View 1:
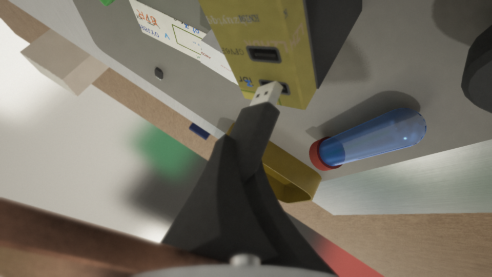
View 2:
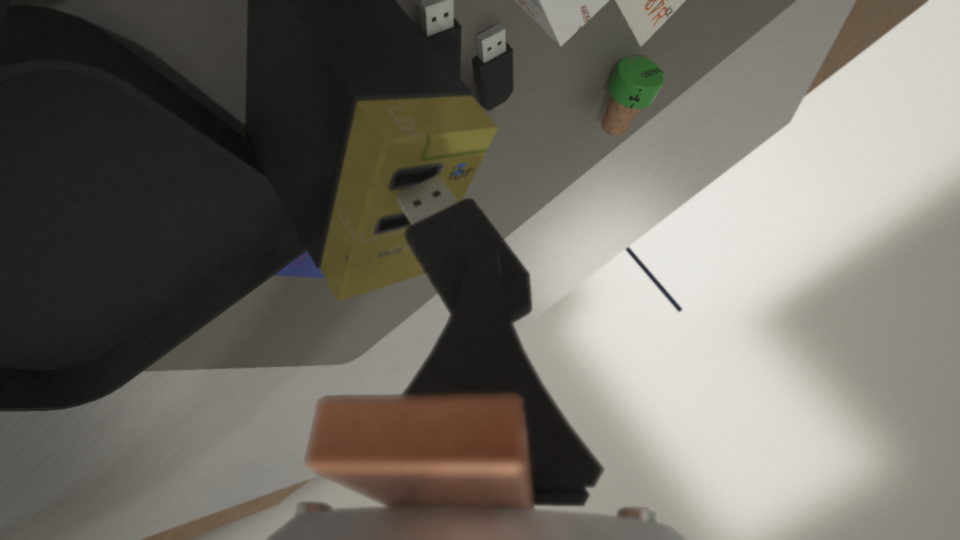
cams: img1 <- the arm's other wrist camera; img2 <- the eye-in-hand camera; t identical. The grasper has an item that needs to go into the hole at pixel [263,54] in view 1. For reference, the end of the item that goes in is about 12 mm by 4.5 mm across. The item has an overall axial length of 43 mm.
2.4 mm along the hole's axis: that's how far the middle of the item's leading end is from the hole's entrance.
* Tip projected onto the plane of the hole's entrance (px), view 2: (413, 183)
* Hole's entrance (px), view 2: (399, 221)

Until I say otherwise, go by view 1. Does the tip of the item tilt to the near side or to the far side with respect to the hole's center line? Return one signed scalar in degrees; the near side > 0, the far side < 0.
1

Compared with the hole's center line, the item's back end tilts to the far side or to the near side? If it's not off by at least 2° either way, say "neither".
neither
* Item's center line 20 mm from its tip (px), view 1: (252, 126)
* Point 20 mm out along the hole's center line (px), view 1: (236, 91)
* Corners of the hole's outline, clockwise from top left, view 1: (248, 48), (276, 49), (279, 61), (252, 58)
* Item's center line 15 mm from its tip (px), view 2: (445, 229)
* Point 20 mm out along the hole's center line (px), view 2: (435, 276)
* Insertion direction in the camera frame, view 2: [-0.54, -0.77, 0.35]

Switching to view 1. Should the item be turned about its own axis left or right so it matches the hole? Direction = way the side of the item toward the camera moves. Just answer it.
Right

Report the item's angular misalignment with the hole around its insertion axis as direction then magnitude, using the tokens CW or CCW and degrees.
CCW 26
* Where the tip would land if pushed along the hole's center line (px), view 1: (272, 83)

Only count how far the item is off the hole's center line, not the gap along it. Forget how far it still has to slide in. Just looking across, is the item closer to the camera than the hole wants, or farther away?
farther away
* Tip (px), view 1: (270, 87)
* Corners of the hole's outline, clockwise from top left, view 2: (381, 219), (420, 210), (415, 222), (377, 231)

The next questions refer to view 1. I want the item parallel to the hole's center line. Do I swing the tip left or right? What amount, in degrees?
Right, 9°

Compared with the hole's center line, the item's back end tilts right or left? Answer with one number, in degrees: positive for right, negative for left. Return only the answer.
9
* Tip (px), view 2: (418, 189)
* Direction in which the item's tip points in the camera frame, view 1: [0.38, -0.86, 0.35]
